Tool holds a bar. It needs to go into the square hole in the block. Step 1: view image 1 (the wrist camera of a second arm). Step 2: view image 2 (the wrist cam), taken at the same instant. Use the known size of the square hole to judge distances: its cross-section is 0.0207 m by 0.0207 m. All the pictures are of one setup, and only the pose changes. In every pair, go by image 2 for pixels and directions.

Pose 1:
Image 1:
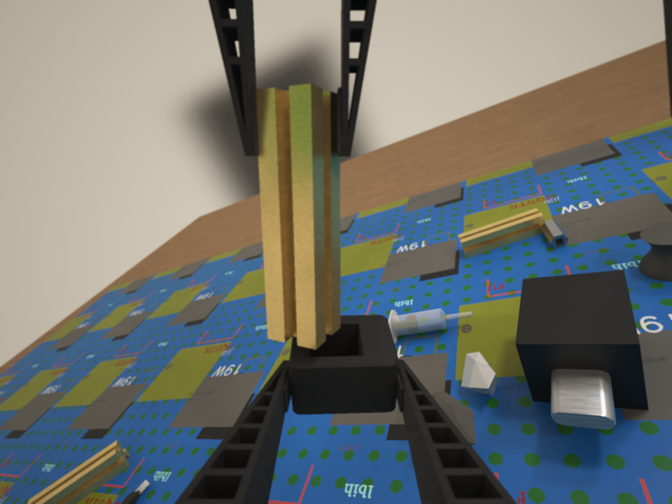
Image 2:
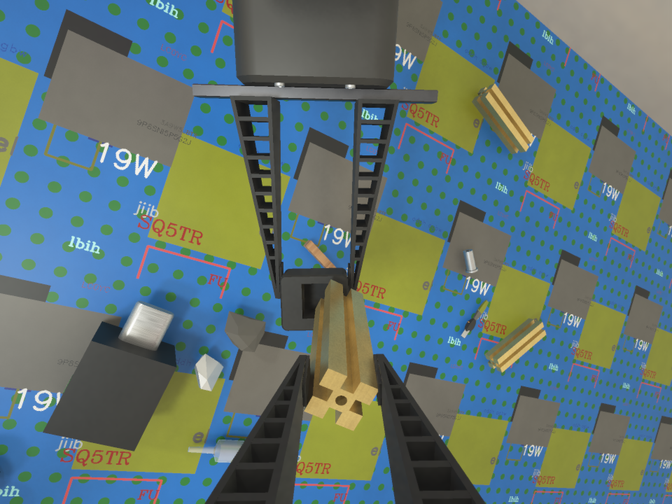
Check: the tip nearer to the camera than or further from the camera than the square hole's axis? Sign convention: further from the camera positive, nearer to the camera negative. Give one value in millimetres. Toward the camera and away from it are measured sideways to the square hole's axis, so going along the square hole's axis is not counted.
-1.3
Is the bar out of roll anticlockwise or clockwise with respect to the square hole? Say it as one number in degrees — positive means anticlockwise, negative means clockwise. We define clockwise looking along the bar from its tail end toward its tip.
-27
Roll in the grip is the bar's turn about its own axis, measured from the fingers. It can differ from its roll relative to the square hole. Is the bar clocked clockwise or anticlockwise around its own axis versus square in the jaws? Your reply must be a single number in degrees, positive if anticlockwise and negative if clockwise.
-27
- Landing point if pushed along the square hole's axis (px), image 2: (338, 299)
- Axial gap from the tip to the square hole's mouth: 3.7 mm

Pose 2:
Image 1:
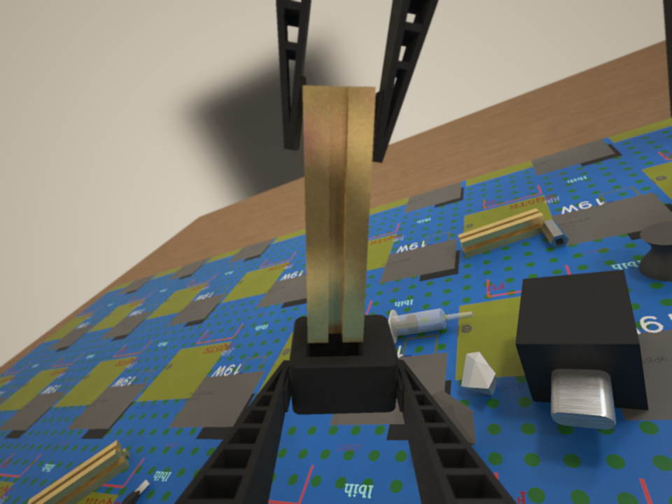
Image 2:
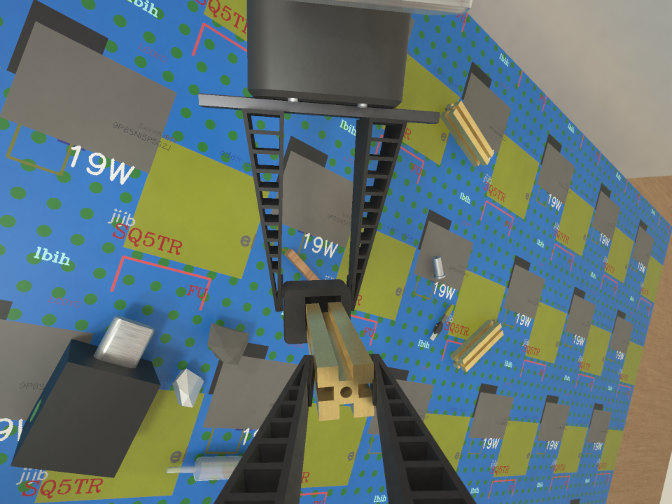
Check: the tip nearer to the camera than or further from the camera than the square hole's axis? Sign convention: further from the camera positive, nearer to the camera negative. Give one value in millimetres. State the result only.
2.4
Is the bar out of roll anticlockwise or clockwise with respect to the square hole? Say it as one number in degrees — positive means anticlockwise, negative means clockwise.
1
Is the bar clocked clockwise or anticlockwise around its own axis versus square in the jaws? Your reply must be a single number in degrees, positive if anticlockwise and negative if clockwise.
0
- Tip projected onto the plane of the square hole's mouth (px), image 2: (323, 317)
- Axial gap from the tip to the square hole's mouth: 4.0 mm

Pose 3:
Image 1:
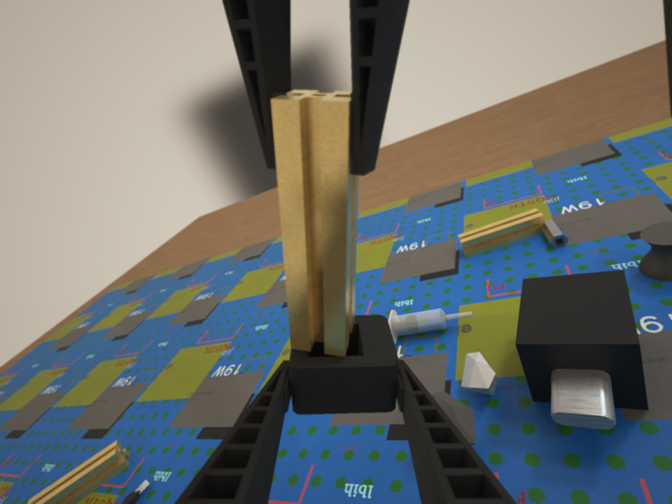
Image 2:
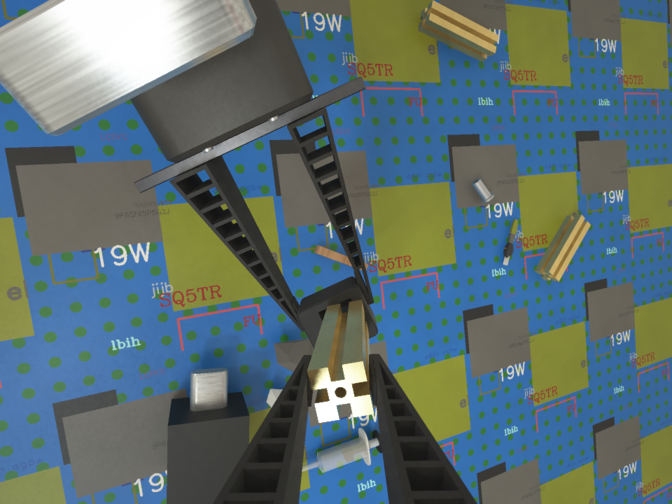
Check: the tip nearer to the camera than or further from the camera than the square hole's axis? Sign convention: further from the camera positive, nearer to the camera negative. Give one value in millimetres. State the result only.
-1.4
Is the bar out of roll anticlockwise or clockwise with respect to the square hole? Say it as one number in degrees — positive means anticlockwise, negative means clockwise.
-14
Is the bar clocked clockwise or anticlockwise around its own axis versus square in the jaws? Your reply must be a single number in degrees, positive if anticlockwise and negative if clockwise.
11
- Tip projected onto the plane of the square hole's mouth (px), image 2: (348, 317)
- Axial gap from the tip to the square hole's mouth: 2.3 mm

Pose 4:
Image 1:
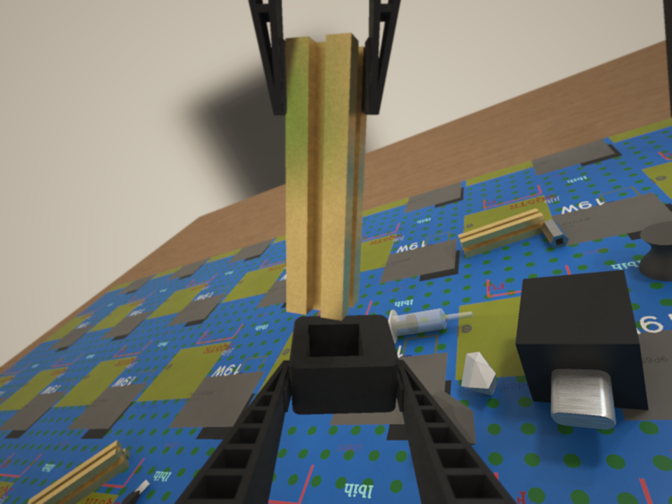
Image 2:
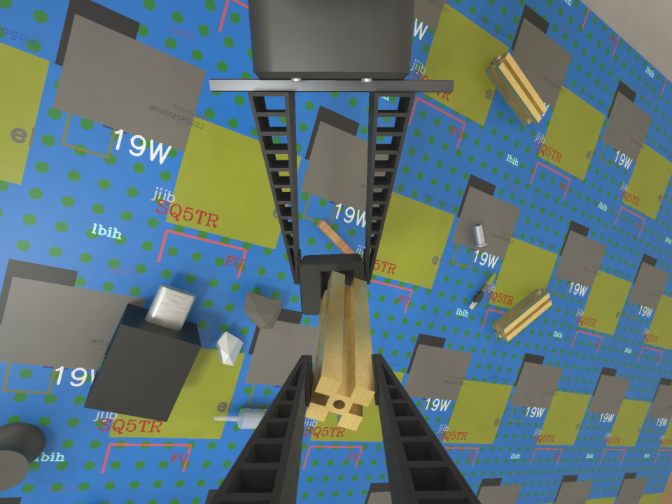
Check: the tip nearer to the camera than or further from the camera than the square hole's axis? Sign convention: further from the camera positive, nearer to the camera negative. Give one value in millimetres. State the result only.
-3.1
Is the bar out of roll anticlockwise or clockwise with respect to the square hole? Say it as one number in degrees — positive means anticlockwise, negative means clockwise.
-21
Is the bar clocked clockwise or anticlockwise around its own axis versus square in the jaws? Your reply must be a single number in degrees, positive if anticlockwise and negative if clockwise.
-20
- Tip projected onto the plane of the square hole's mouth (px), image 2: (343, 282)
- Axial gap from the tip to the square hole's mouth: 16.6 mm

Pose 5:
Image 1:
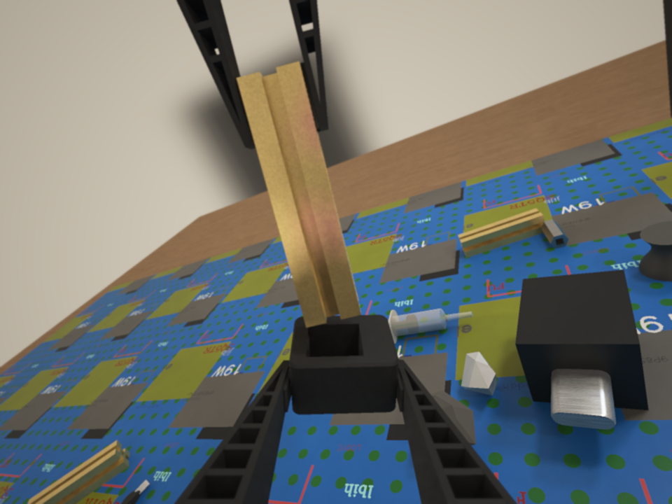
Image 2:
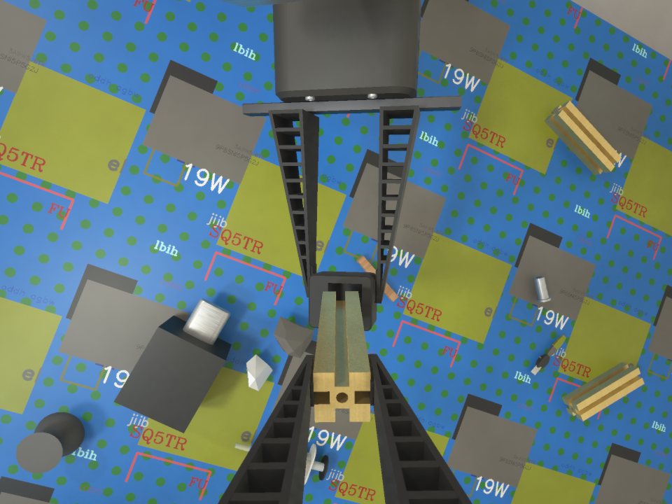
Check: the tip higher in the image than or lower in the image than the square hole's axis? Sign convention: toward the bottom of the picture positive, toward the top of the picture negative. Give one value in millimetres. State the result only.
2.4
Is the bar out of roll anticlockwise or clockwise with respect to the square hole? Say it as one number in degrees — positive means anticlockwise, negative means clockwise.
0
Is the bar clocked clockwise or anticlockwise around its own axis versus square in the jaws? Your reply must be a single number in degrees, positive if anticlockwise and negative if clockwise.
0
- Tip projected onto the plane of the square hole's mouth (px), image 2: (344, 304)
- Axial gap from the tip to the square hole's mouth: 10.9 mm

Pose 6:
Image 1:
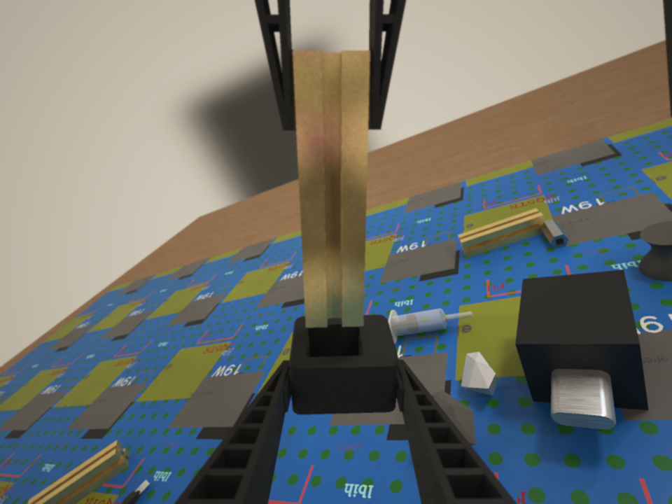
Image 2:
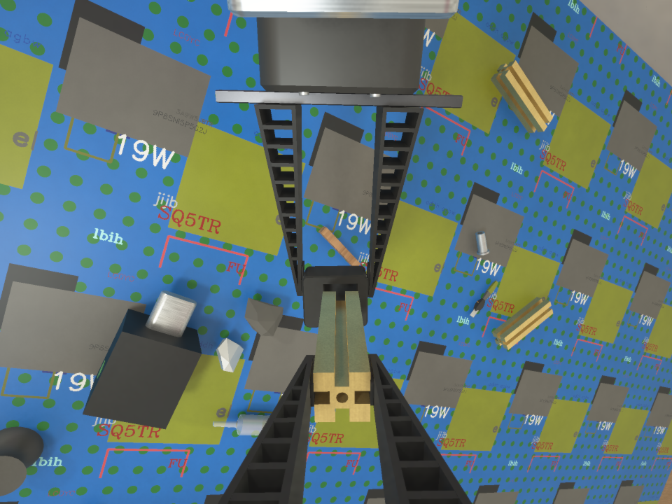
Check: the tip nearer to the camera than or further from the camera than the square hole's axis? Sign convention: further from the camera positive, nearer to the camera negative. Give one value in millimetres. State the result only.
0.0
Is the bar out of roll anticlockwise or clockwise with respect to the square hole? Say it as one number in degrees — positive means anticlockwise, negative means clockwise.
0
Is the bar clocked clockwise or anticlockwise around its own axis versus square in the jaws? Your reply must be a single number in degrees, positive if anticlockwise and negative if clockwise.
0
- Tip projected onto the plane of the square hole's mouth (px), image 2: (340, 300)
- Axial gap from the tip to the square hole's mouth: 12.3 mm
